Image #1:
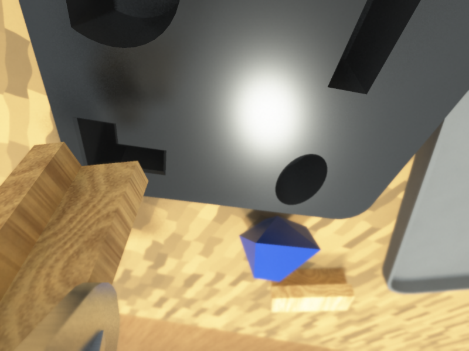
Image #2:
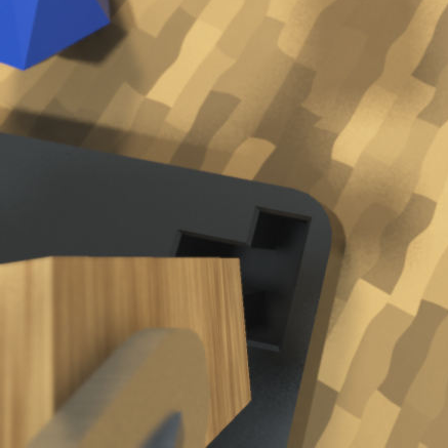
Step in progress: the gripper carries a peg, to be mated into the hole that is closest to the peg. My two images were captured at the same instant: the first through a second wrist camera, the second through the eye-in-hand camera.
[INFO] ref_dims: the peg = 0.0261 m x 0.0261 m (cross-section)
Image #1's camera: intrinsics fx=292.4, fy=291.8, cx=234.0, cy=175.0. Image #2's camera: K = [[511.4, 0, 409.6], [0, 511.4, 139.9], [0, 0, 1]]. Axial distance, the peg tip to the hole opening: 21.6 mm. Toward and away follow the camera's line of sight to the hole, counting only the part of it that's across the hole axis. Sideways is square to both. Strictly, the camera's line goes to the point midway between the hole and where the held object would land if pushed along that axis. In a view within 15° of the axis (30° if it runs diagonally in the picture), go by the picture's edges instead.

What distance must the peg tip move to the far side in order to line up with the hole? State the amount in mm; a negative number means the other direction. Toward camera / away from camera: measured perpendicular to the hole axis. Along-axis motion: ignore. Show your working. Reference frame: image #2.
Image #2: tip at (175, 339), hole at (232, 269)
Image #1: tip at (101, 175), hole at (124, 157)
Let g be the gap along the axis, d the offset away from image #2's camera, and s the offset downward in image #2
s ≈ 11.9 mm
In image #2 it looks 9.7 mm out along the axis: 0.32 g + 0.94 d - 0.13 s = 9.7
In image #1 it looks 7.1 mm out along the axis: 0.72 g - 0.44 d - 0.54 s = 7.1
Solving: g = 21.6 mm, d = 4.6 mm
Answer: -4.6
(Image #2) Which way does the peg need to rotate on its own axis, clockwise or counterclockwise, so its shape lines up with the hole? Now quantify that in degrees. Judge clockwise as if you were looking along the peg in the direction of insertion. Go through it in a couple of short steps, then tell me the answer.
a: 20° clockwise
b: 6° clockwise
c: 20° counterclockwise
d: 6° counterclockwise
Across its tip, its midline runs from (171, 269) to (179, 413)
Matched to the hole, that would run from (194, 269) to (154, 413)
So it's rolled about 20° counterclockwise
Answer: a
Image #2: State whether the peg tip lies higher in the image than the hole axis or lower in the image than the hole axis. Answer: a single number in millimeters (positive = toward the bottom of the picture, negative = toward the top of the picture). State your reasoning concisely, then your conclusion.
Tip at (175, 339), hole at (232, 269)
Gap along the axis ≈ 21.6 mm
Pushed straight in, it lands at (216, 325)
Its miss has a component of 52.6 px toward the bottom of the picture
Scale that way ≈ 4.41 px/mm
Offset = 52.6 / 4.41 = 11.9 mm
Answer: 11.9
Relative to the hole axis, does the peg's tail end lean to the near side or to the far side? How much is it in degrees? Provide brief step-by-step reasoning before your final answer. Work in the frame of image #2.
Tip at (175, 339)
30 mm back along its center line: (84, 373)
If it were straight, that would be at (75, 371)
The difference has a component of 9.2 px to the near side
At about 7.74 px/mm, that's 9.2 / 7.74 = 1.2 mm
Its tail end leans asin(1.2 / 30) = 2° that way, so its tip points to the far side
Answer: Near side, 2°
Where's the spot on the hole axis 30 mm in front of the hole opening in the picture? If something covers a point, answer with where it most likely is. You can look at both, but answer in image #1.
(97, 223)
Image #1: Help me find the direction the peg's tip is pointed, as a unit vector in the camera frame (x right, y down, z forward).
[0.04, -0.71, 0.71]
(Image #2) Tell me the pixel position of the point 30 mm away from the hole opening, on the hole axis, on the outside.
(176, 271)
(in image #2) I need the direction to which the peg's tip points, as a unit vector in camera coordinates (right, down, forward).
[-0.04, 0.23, 0.97]
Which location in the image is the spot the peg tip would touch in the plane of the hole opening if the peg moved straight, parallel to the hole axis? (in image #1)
(121, 130)
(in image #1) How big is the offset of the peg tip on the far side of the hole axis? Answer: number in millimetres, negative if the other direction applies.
-12.1
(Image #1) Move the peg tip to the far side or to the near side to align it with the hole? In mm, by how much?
Far side, 12.1 mm
